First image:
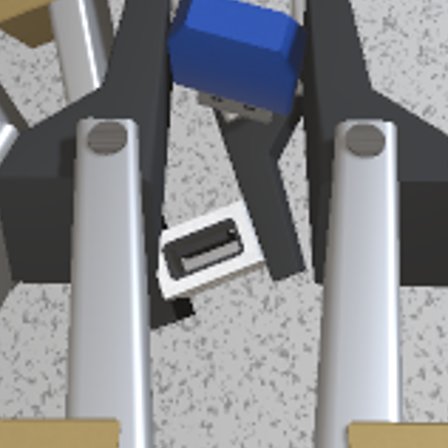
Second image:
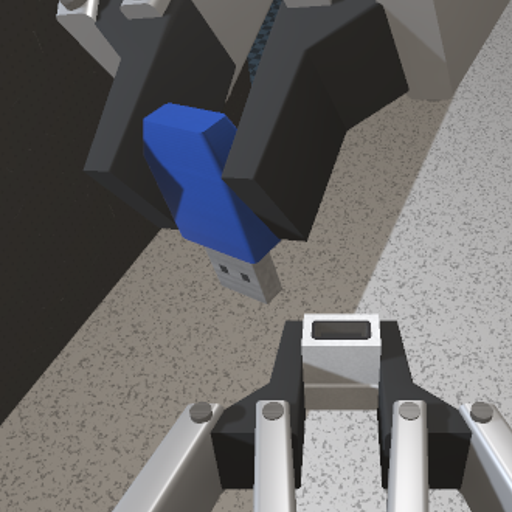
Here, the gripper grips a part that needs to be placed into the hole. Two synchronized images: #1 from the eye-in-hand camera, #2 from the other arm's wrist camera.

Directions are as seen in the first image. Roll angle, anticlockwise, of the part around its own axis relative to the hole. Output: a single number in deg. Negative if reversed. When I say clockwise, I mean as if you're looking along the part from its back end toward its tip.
-35
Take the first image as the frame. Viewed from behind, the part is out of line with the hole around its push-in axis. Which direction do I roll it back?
Counterclockwise
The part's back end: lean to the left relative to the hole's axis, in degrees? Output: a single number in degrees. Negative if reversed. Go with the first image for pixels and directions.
-8
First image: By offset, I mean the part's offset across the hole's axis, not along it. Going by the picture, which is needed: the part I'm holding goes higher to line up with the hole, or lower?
lower
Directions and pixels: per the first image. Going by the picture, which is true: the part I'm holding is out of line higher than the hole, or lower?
higher
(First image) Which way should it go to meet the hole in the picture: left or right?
Left
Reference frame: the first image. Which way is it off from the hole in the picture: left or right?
Right
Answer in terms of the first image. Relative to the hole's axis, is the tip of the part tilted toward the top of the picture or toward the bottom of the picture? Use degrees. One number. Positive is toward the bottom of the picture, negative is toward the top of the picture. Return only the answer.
8
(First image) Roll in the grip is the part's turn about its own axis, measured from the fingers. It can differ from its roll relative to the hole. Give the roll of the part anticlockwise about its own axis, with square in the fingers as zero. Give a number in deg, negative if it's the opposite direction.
-15
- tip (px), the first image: (236, 101)
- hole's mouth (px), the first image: (202, 249)
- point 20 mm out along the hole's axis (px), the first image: (181, 245)
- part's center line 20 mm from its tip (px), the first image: (237, 59)
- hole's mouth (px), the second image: (341, 329)
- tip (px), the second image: (251, 287)
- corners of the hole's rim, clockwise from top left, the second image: (315, 322), (367, 322), (367, 336), (314, 336)
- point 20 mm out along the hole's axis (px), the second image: (341, 262)
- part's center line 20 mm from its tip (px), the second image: (217, 201)
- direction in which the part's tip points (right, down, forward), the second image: [0.18, 0.73, 0.66]
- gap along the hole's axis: 26.8 mm
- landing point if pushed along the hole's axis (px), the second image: (263, 384)
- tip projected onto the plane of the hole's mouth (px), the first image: (257, 124)
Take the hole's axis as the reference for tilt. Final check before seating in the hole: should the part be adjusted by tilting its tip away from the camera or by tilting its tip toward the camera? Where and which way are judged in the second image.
It should be adjusted by tilting its tip 4° toward the camera.
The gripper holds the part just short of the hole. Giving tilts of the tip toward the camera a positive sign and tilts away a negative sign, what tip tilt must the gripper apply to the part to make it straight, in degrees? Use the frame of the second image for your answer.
+4°
